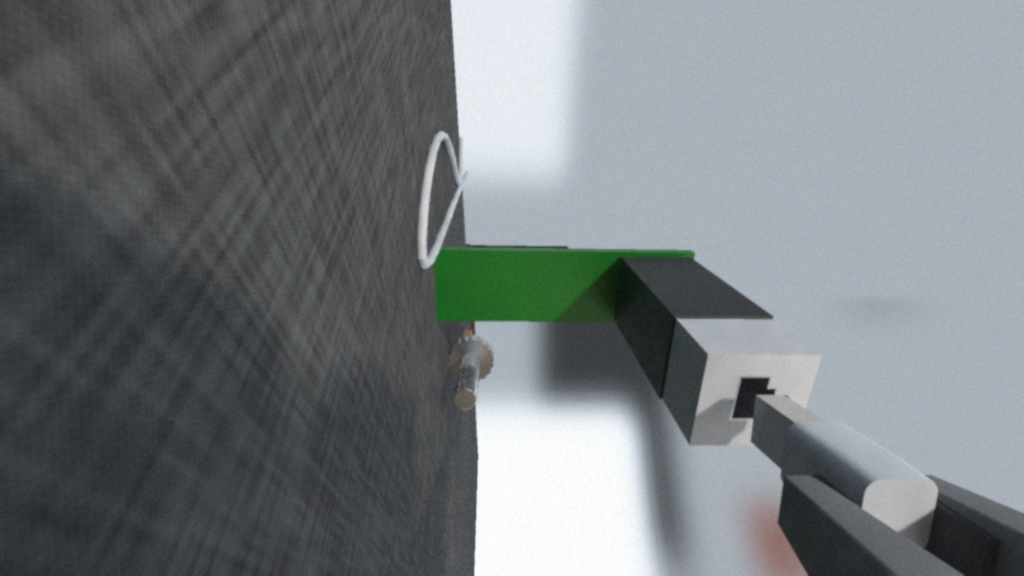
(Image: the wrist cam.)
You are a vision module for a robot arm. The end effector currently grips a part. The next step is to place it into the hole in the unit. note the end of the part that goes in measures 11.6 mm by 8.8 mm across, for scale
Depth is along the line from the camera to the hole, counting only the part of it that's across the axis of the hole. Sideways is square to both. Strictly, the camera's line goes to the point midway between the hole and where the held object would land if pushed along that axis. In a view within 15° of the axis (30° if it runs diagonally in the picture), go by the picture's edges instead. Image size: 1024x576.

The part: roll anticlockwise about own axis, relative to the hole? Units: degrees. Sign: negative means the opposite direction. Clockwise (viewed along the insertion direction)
0

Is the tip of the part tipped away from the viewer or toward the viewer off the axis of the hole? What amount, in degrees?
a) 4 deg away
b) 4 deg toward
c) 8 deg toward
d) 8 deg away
d

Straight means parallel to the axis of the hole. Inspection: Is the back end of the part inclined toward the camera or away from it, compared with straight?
The back end is inclined 8° toward the camera.

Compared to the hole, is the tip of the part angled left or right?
Left.
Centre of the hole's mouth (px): (750, 398)
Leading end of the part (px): (766, 418)
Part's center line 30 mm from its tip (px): (875, 501)
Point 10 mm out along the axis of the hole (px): (774, 424)
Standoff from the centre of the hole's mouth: 6.7 mm
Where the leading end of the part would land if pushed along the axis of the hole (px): (751, 401)
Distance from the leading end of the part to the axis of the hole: 0.9 mm
